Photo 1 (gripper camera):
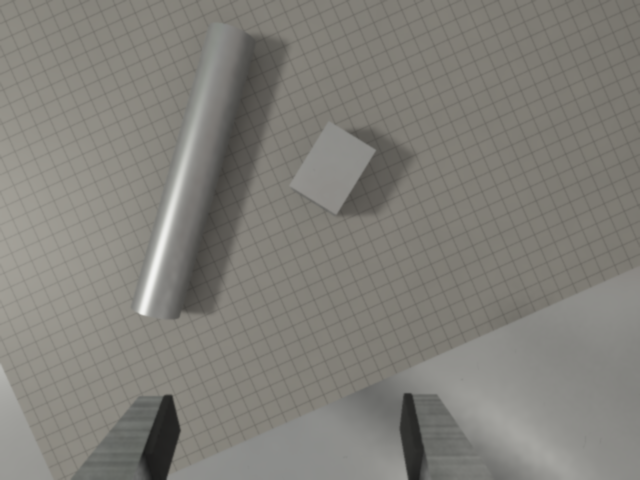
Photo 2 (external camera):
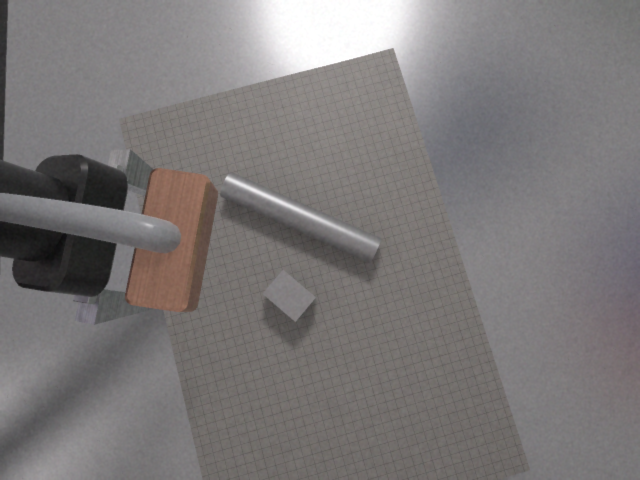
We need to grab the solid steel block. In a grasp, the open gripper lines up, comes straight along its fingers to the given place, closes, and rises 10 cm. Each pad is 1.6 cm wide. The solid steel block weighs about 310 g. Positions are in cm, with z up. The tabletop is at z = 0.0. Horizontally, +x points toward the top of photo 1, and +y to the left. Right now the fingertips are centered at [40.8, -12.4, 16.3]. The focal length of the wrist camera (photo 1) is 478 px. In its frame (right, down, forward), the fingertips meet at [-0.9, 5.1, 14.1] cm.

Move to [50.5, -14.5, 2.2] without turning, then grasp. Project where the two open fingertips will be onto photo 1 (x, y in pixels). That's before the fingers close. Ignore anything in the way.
[285, 157] and [397, 157]

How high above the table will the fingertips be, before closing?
2.2 cm

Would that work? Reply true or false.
true
